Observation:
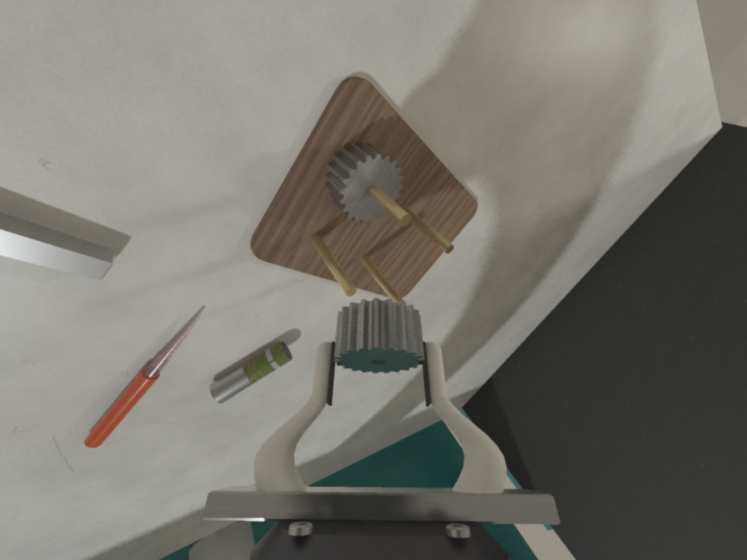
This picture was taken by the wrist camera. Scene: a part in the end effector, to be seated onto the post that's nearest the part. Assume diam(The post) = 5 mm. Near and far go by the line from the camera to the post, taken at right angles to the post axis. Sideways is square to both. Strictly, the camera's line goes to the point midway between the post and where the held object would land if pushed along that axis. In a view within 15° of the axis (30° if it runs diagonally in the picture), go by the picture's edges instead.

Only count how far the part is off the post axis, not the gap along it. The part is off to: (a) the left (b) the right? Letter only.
b
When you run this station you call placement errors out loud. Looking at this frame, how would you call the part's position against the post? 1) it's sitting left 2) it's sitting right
2
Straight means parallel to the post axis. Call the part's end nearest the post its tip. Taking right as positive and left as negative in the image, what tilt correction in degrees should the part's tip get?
-32°
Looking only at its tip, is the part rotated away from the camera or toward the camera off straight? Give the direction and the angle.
Toward the camera, 3°
